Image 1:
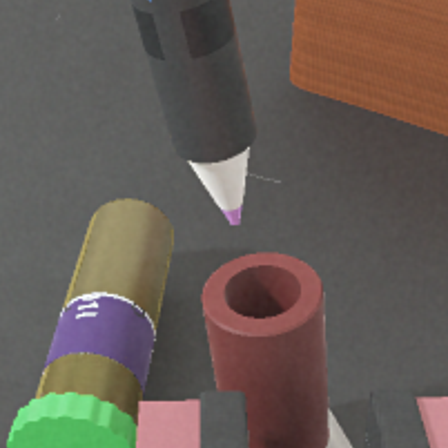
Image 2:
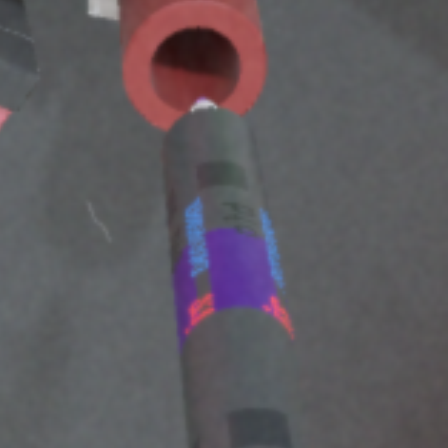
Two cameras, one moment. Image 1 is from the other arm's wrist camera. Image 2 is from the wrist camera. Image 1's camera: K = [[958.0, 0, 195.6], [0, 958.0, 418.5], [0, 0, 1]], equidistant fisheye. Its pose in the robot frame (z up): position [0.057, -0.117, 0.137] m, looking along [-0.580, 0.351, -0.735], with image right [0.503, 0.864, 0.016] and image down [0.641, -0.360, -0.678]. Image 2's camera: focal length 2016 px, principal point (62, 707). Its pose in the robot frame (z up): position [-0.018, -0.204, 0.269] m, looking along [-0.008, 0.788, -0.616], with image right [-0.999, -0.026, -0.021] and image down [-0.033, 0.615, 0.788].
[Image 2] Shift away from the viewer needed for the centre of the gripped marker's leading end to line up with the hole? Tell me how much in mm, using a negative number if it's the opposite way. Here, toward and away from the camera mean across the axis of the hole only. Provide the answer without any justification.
3

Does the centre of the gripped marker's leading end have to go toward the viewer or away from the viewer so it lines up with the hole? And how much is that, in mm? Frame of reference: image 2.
3 mm away

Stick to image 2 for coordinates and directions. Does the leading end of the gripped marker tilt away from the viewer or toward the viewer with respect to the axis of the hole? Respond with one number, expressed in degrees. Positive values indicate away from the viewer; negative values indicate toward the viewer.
5.6

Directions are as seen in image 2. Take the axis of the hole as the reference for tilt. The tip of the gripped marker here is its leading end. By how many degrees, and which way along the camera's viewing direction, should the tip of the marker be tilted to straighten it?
5.6° toward the camera
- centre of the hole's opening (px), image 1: (262, 291)
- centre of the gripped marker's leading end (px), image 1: (235, 222)
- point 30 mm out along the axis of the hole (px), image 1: (243, 125)
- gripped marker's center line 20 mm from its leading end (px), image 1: (207, 108)
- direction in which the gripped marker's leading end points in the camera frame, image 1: [0.20, 0.58, 0.79]
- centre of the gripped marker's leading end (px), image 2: (202, 102)
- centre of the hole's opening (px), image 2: (195, 70)
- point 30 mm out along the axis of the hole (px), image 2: (210, 186)
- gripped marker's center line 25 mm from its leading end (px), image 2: (213, 186)
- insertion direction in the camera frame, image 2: [-0.01, -0.69, 0.73]
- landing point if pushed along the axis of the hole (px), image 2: (195, 47)
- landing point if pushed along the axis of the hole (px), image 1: (245, 300)
